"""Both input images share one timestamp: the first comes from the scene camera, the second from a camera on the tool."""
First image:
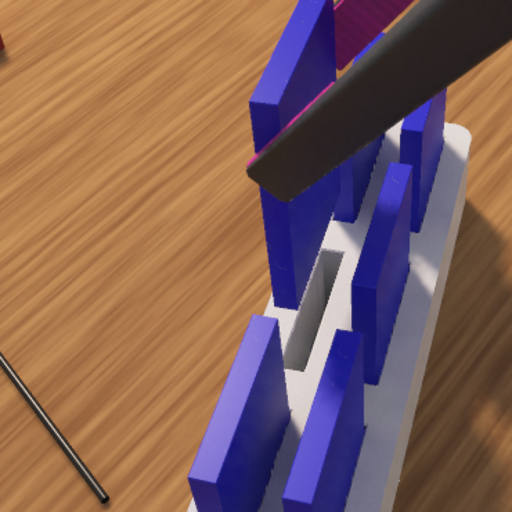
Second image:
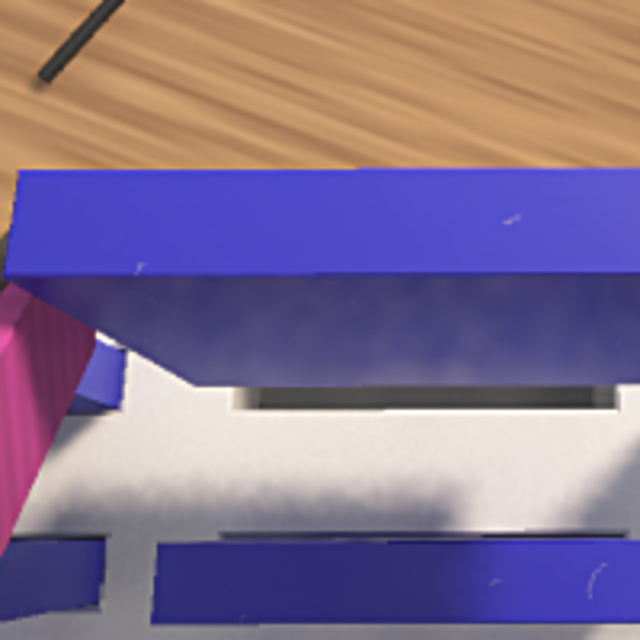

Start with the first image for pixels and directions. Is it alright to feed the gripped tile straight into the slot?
Yes. It's lined up and straight, so guide it straight in.
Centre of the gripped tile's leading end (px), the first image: [309, 246]
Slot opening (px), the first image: [313, 306]
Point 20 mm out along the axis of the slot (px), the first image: [310, 261]
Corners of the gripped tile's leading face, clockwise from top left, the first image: [319, 189], [340, 192], [297, 311], [274, 307]
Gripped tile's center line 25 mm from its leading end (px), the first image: [304, 180]
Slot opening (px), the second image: [423, 378]
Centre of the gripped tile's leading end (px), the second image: [417, 353]
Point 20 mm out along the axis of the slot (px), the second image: [420, 359]
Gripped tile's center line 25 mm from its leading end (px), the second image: [411, 320]
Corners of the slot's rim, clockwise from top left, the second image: [234, 348], [613, 346], [617, 409], [230, 410]
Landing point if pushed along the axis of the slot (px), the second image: [422, 379]
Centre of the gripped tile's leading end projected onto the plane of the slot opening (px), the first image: [313, 307]
